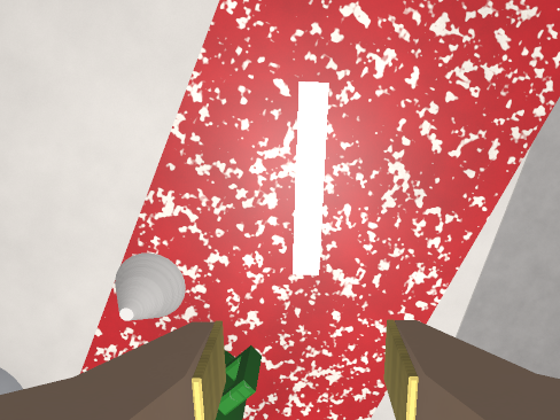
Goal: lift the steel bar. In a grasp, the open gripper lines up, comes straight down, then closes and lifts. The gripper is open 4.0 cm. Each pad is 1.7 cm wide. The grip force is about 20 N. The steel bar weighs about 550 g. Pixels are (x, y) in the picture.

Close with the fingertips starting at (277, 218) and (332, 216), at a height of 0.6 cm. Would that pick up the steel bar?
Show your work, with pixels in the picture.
Way in: clear.
The fingers overlap it by 2.4 cm from their tips.
Width at the pads: 1.9 cm
Once gripped, the pads press on it head-on.
Weight: about 550 g
Center of mass: (309, 180), 2.9 cm horizontally from the middle of where it's gripped
The pads can hold that.
Answer: Yes.
